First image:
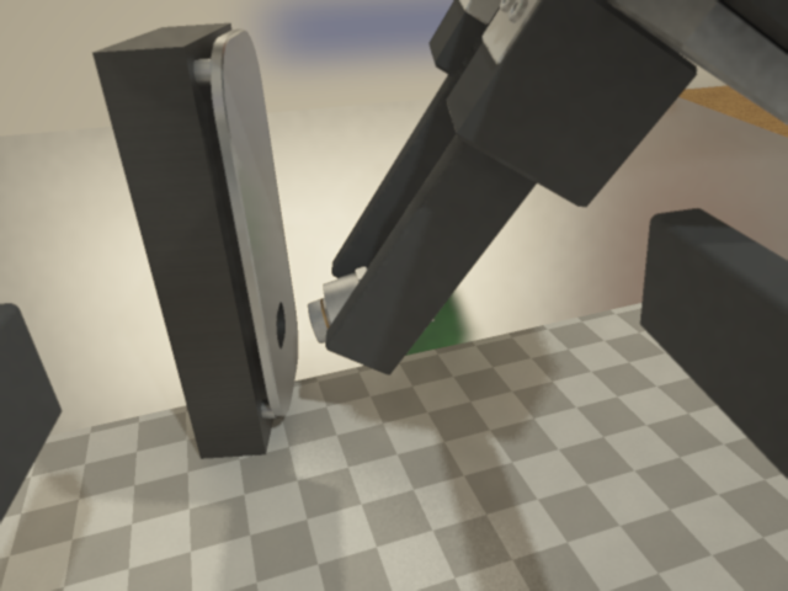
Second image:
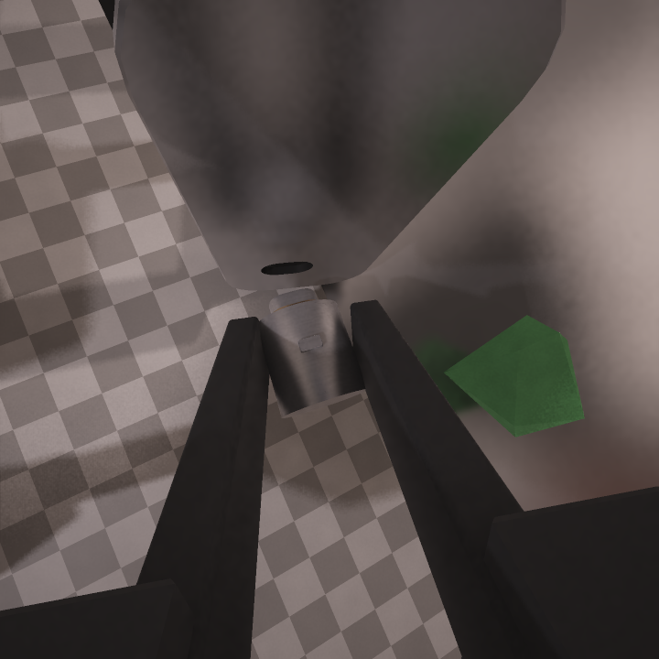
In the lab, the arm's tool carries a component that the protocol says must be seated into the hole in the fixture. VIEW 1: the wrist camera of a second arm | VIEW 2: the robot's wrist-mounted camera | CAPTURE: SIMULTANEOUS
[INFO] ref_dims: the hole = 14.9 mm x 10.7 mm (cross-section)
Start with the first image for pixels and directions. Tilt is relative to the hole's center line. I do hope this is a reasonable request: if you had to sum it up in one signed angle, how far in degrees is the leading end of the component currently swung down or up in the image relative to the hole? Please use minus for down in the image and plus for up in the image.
-15°

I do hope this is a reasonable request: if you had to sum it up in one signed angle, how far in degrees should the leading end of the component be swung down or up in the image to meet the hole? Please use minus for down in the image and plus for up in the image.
+15°
